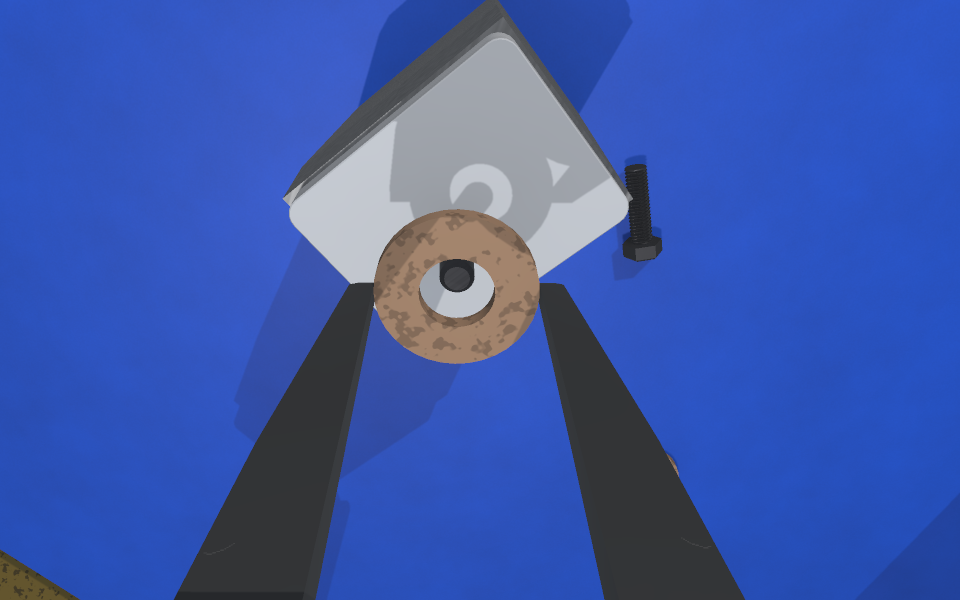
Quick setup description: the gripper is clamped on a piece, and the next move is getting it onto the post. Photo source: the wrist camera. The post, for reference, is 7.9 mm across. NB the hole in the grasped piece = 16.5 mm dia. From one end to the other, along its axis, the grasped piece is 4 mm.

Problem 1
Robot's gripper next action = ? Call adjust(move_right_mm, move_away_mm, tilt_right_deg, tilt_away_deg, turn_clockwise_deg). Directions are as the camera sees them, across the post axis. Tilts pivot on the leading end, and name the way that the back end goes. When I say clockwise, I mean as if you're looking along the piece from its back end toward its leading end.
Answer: adjust(0.0, -0.5, 0, 0, 0)
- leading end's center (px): (456, 285)
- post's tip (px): (457, 278)
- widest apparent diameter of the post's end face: 26 px
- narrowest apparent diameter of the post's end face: 23 px
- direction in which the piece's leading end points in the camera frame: [-0.03, -0.47, 0.88]
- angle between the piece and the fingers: 1°
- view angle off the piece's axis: 27°
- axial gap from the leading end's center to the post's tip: 2.2 mm
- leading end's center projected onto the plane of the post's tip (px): (456, 280)
